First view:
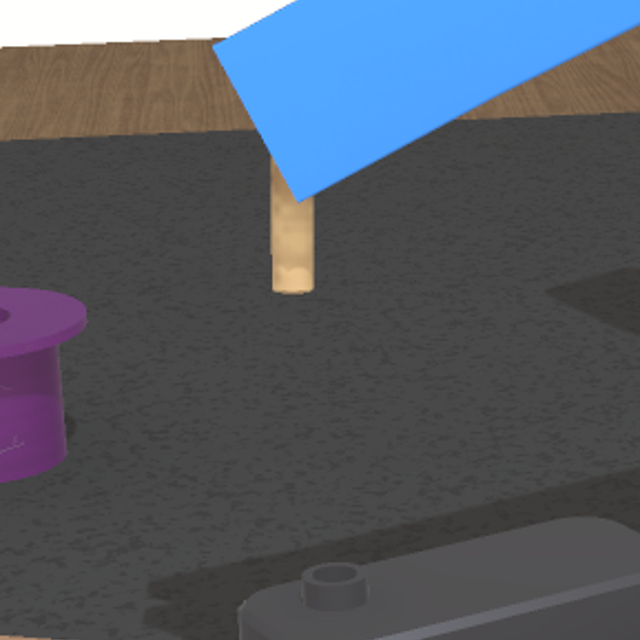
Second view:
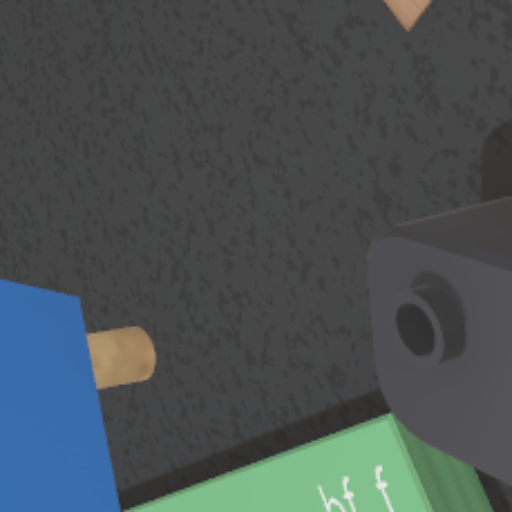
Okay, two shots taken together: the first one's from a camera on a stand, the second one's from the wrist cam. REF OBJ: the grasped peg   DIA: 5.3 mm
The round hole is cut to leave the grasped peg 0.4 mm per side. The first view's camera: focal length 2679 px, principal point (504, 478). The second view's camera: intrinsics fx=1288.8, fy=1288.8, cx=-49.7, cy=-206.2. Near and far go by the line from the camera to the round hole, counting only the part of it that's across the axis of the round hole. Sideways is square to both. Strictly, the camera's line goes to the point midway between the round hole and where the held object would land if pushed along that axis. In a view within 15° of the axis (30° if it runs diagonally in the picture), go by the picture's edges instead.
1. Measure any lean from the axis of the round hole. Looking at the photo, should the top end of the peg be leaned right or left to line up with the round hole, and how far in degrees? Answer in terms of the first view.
Left, 3°
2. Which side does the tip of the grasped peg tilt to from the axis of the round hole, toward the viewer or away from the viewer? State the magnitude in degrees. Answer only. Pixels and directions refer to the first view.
9° toward
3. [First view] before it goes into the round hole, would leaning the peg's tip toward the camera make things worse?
yes
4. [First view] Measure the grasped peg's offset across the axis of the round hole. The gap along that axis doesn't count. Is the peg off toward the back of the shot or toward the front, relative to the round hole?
Toward the back
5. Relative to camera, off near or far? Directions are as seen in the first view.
Far
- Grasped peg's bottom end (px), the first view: (292, 291)
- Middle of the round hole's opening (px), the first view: (334, 574)
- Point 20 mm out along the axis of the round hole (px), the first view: (327, 428)
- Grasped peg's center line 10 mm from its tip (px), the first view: (292, 212)
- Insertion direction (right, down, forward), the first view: [0.03, 0.94, 0.33]
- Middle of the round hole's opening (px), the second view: (415, 329)
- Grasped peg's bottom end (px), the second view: (141, 352)
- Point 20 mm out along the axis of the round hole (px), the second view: (280, 370)
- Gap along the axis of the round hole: 37 mm
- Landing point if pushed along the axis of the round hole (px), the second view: (403, 280)
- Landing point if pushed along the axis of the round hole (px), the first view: (307, 563)
